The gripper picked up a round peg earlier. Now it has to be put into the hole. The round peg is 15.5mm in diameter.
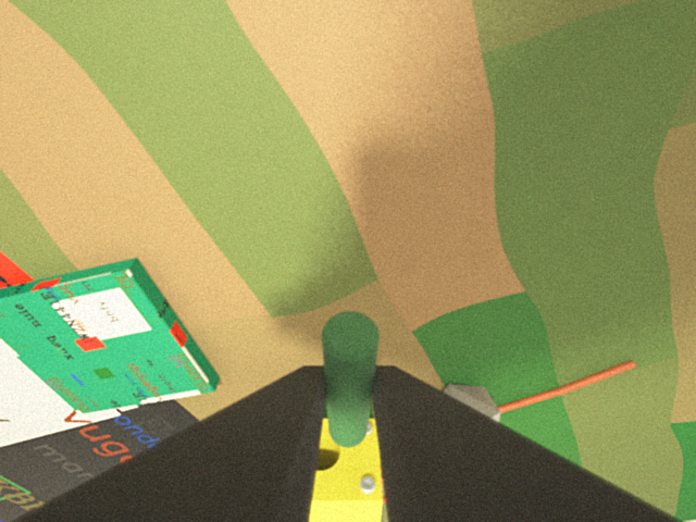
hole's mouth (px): x=321, y=452
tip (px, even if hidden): x=347, y=428
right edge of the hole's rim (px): x=340, y=450
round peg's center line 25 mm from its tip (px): x=348, y=403
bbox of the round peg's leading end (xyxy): [332, 412, 363, 445]
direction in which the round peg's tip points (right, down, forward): [-0.01, 0.66, 0.75]
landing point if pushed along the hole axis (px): x=347, y=450
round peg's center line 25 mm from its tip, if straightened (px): x=347, y=389

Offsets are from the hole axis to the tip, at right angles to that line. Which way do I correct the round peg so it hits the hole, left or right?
left

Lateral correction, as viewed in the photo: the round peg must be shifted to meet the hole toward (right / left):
Left

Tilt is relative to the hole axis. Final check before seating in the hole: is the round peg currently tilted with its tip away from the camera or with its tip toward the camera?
It is tilted with its tip 13° away from the camera.
